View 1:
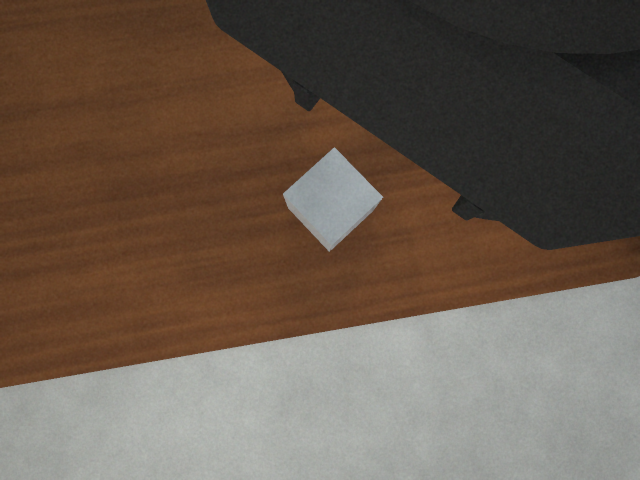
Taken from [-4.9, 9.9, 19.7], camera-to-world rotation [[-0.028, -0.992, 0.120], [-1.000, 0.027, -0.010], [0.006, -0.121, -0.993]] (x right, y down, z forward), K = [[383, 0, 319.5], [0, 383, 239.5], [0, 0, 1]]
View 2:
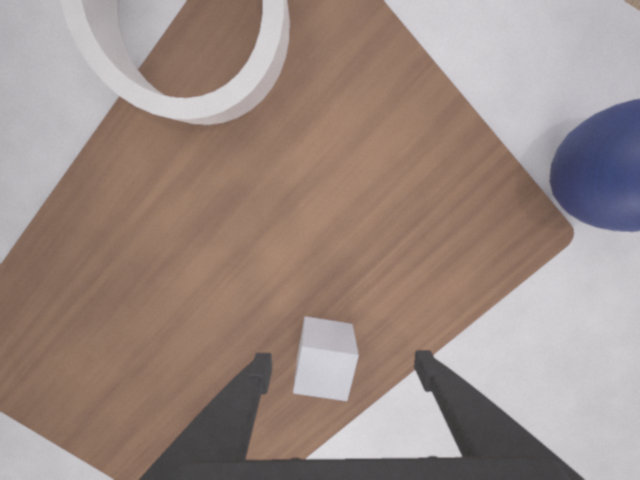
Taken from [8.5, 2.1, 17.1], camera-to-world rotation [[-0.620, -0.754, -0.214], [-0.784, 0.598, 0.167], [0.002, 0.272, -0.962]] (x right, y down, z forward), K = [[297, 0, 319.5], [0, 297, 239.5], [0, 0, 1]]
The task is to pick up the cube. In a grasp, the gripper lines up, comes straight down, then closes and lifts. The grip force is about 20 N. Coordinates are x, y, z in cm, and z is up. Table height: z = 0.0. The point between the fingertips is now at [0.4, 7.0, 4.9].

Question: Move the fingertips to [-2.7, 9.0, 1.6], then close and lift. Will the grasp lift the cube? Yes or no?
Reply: Yes
